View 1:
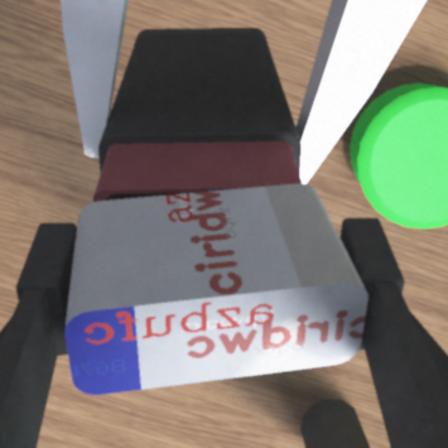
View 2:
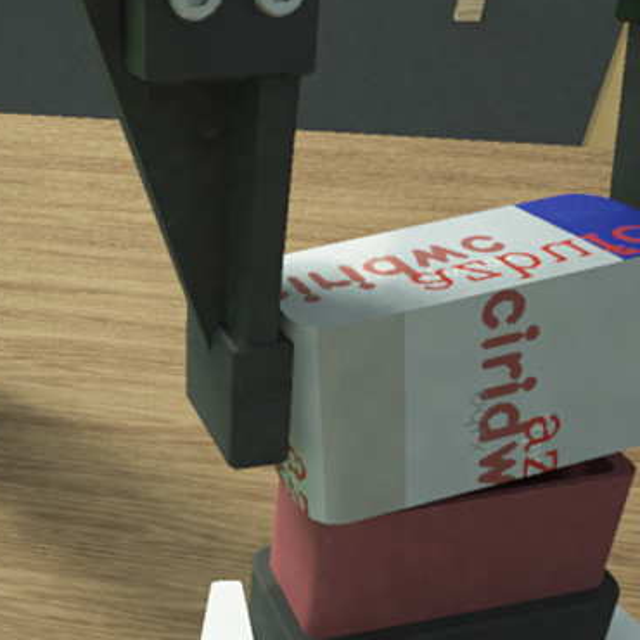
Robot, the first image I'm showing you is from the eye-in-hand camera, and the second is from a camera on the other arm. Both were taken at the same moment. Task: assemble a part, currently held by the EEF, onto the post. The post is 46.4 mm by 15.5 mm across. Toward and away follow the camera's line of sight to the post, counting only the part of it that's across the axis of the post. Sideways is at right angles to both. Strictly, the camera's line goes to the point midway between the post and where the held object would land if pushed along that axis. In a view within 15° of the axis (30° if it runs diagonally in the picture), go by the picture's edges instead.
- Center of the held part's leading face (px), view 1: [201, 229]
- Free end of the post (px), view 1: [200, 218]
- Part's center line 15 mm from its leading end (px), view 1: [210, 282]
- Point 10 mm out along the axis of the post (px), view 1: [199, 248]
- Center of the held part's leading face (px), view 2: [457, 438]
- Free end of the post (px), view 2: [455, 459]
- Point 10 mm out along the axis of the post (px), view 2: [468, 399]
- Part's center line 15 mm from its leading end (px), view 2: [459, 343]
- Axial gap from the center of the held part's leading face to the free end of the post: 3.6 mm
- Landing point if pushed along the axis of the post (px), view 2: [453, 459]
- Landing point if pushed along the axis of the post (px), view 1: [201, 218]
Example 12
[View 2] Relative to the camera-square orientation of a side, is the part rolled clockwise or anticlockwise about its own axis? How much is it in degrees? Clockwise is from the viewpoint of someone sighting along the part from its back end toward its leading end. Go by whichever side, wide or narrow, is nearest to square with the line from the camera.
34 degrees anticlockwise
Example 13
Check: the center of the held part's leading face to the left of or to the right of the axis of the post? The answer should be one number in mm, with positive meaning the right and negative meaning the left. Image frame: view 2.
-0.3
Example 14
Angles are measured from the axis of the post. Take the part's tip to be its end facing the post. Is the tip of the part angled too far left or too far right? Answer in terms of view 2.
Too far right
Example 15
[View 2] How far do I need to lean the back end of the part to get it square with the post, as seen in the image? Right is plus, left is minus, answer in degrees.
8°
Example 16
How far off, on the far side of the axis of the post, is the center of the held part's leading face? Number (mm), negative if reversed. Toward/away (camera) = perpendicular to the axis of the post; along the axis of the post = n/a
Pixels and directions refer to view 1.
0.0
